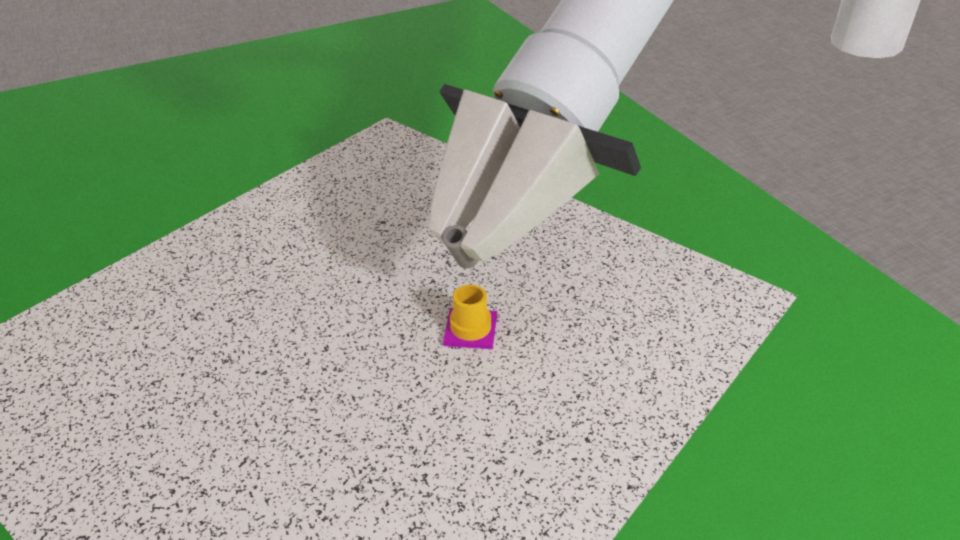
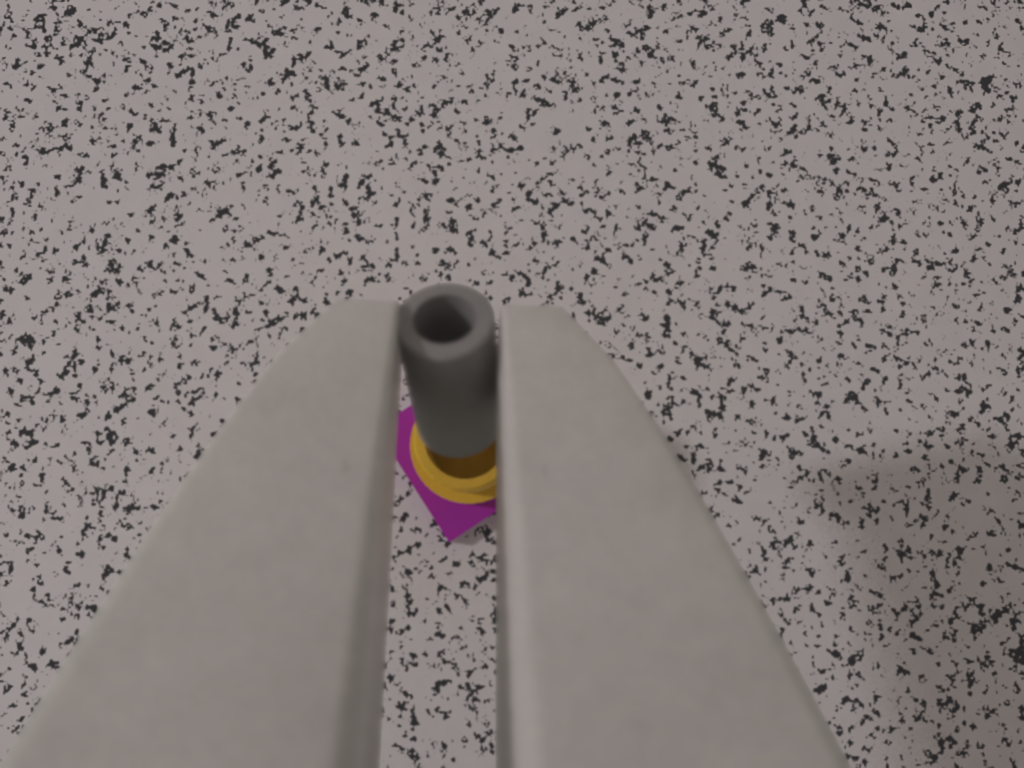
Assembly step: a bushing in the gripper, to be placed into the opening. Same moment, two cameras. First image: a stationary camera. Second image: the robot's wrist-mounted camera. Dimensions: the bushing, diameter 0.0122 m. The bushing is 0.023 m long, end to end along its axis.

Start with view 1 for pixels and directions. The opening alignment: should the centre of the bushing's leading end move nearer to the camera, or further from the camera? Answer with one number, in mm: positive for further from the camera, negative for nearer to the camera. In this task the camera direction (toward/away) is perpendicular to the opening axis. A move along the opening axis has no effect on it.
0.2
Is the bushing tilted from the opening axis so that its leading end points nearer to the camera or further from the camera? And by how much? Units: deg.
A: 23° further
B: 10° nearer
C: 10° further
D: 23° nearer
A
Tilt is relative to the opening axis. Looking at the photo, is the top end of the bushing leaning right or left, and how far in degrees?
Left, 15°
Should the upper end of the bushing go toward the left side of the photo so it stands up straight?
No
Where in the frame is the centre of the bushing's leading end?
(468, 257)
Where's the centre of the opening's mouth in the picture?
(469, 295)
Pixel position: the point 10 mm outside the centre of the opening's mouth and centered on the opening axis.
(469, 280)
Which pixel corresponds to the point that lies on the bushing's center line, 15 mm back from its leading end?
(459, 243)
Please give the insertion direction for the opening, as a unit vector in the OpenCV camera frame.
[0.02, 0.76, 0.65]
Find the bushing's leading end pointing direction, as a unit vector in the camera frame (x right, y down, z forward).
[0.27, 0.43, 0.86]
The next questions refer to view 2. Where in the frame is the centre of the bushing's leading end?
(459, 420)
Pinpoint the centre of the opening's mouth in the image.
(465, 437)
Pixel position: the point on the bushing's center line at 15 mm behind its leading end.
(450, 358)
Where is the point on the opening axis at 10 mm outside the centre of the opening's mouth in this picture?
(463, 432)
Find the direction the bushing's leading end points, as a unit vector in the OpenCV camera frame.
[0.03, 0.58, 0.82]
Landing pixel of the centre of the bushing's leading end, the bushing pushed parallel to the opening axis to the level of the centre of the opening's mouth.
(465, 435)
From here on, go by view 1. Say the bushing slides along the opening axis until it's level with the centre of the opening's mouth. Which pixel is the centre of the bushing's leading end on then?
(469, 295)
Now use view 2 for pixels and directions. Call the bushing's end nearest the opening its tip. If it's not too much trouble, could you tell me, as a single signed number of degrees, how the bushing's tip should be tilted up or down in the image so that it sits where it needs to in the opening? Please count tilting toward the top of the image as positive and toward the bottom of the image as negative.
+27°
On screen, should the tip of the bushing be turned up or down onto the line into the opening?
up
